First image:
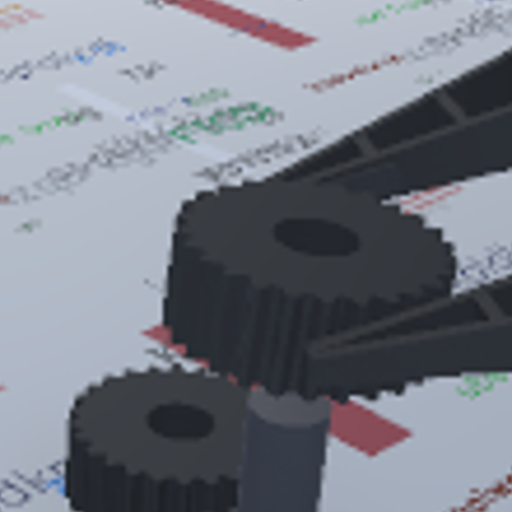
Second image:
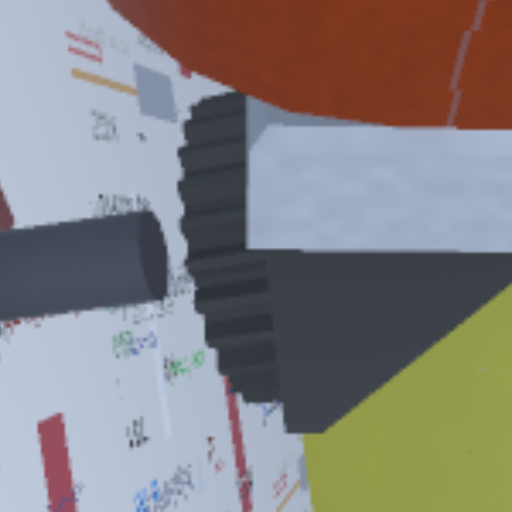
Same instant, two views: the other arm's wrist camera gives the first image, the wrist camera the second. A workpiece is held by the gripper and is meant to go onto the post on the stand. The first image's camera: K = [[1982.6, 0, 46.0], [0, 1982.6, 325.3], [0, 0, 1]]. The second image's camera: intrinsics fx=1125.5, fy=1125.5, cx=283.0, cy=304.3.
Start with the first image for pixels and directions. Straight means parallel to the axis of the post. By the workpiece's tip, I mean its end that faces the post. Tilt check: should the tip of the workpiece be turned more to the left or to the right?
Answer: right
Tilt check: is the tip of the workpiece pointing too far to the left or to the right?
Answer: left
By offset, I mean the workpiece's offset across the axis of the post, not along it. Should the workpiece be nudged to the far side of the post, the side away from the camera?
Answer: No
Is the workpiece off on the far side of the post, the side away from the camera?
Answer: Yes
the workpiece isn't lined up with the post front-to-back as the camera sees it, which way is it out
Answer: back, away from the camera
